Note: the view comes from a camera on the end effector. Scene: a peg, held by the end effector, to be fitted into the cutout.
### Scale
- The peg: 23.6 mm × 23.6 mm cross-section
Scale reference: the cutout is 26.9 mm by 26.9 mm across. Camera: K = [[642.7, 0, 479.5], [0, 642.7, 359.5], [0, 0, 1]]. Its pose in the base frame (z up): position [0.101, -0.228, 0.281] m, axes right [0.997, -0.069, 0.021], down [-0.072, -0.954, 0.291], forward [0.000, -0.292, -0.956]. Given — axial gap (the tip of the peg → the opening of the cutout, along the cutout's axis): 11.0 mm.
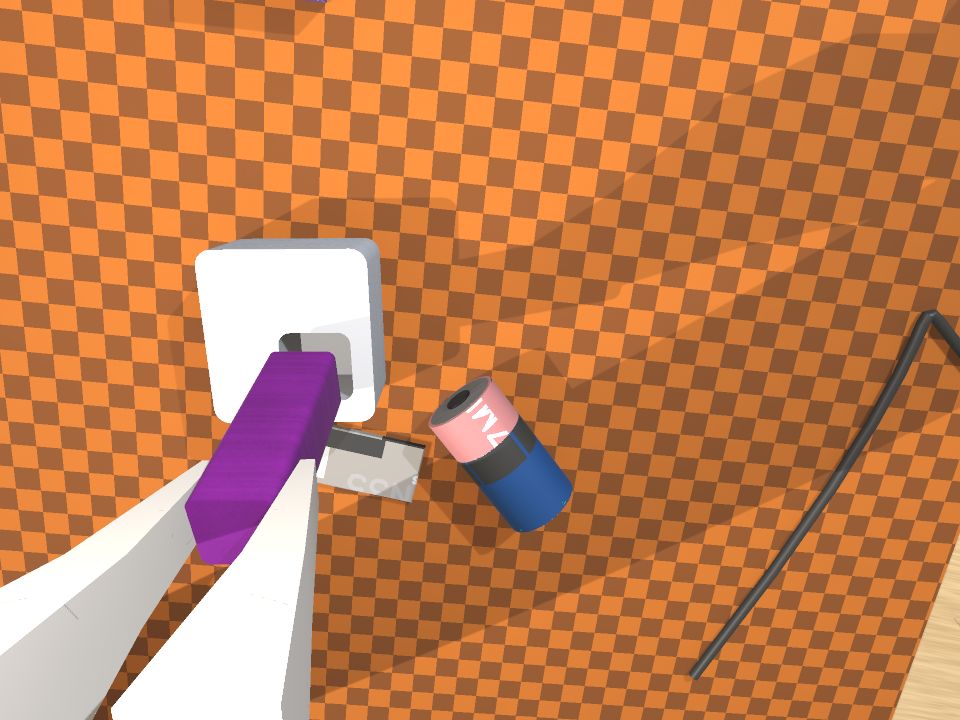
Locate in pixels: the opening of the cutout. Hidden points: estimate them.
[316, 367]
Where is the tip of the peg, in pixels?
[305, 379]
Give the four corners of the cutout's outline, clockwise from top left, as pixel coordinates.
[277, 333], [349, 332], [354, 400], [283, 401]
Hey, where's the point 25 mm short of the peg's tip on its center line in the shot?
[287, 420]
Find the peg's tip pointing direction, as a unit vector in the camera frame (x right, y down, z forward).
[0.01, -0.52, 0.86]
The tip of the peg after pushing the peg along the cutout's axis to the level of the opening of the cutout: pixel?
[312, 370]
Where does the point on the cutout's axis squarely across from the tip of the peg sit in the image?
[309, 376]
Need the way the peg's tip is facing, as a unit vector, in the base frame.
[0.05, 0.24, -0.97]
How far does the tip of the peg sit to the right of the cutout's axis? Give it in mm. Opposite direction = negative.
-1
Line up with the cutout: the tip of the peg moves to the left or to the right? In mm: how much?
right, 1 mm
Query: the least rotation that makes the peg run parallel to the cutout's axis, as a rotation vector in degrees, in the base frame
[-14, 3, 0]
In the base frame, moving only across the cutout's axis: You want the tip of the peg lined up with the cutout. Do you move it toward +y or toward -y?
+y
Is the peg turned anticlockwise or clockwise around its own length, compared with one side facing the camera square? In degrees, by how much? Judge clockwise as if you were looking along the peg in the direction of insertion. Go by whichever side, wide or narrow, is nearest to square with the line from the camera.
anticlockwise, 27 degrees
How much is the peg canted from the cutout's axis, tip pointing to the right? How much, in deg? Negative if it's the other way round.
2
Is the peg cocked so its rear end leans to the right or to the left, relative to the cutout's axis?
left
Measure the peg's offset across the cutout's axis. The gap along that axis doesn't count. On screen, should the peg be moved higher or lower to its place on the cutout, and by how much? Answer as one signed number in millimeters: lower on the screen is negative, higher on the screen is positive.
+1 mm
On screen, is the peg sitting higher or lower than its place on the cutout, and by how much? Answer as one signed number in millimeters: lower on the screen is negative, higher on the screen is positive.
-1 mm
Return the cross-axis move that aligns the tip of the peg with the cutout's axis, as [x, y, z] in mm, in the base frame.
[1.4, 1.0, 0.0]
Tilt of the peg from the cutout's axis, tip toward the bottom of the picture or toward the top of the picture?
up
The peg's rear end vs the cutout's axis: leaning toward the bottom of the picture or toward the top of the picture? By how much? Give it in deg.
down, 14 degrees
